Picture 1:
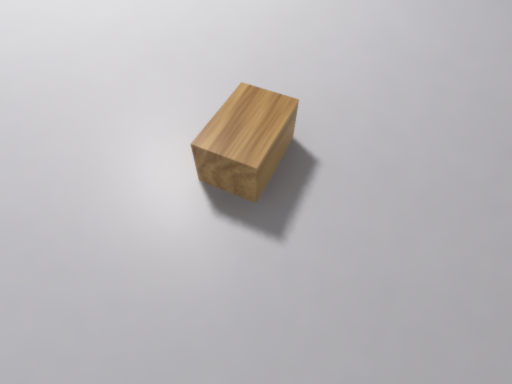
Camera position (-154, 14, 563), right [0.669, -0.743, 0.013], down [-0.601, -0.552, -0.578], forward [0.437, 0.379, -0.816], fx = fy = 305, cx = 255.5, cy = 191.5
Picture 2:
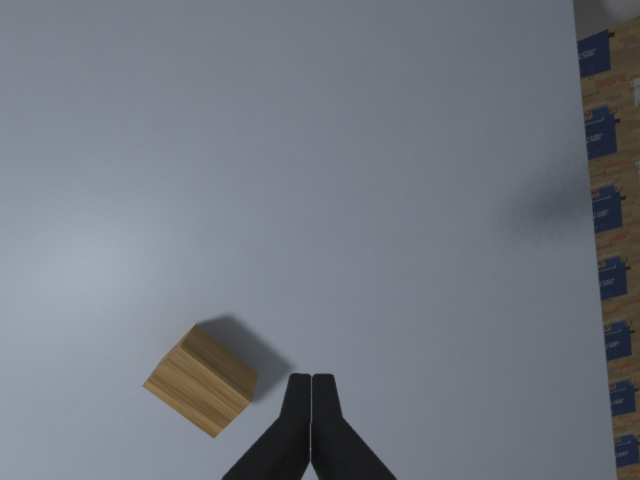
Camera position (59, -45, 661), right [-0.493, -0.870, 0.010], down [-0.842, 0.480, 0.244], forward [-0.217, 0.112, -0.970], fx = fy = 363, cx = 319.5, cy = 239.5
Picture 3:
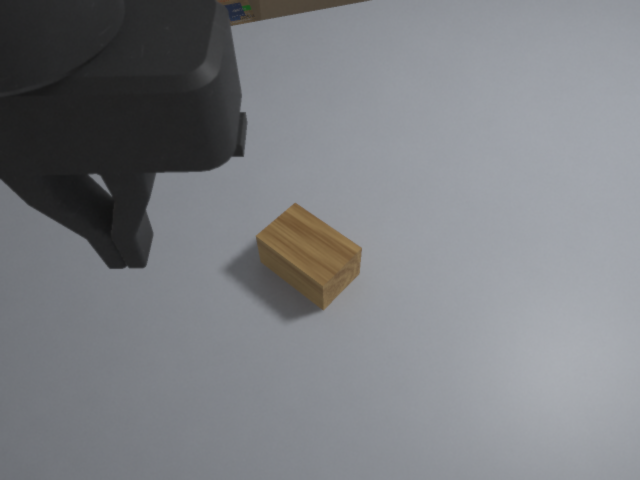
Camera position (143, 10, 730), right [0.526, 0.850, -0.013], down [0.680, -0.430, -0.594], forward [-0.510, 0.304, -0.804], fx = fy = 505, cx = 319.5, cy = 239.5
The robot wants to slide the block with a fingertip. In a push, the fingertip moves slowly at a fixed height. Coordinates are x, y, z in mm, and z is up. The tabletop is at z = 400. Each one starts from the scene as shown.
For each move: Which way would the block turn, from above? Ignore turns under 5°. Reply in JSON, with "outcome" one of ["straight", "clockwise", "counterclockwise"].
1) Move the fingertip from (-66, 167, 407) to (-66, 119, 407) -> {"outcome": "counterclockwise"}
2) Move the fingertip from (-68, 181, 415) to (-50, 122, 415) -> {"outcome": "straight"}
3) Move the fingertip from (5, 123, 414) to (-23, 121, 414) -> {"outcome": "straight"}
